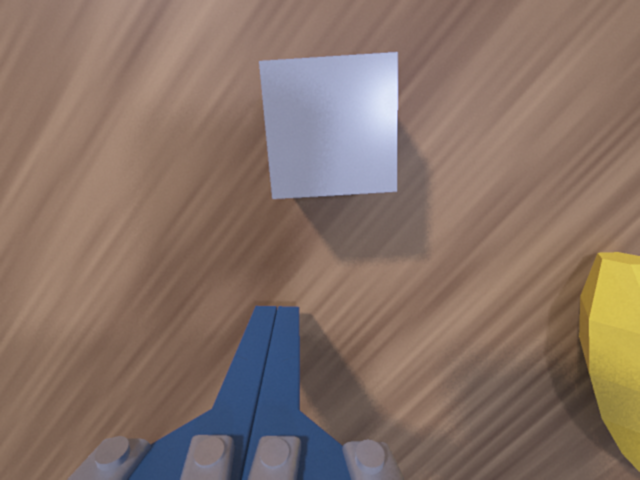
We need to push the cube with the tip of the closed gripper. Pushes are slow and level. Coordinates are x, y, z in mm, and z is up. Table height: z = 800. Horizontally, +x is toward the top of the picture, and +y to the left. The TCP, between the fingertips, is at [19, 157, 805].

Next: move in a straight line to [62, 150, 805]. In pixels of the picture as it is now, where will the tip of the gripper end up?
[300, 174]

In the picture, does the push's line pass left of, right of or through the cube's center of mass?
Left of it

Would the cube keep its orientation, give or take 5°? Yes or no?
No

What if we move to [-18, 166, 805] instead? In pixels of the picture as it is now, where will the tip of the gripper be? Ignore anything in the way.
[255, 421]

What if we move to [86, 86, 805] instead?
[558, 72]
